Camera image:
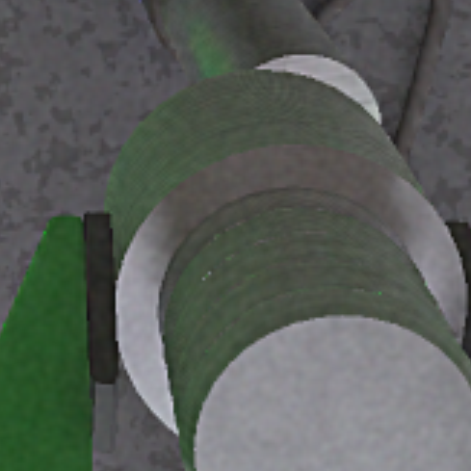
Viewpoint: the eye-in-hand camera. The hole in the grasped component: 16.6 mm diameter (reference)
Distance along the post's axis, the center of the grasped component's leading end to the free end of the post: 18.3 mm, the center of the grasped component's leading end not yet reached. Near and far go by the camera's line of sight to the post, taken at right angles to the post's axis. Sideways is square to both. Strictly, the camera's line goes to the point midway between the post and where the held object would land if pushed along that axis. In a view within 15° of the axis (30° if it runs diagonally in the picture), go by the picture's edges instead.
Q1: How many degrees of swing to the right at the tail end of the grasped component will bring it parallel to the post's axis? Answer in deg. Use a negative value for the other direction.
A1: 1.5
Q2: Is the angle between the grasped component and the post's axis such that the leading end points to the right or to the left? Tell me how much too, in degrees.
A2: 1.5° right
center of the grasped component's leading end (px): (255, 215)
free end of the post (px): (299, 132)
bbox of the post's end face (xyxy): [218, 54, 380, 209]
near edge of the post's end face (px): (264, 64)
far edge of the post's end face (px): (334, 200)
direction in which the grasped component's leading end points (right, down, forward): [0.08, -0.28, 0.96]
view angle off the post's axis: 18.4°
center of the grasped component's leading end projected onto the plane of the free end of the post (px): (229, 157)
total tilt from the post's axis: 1.6°
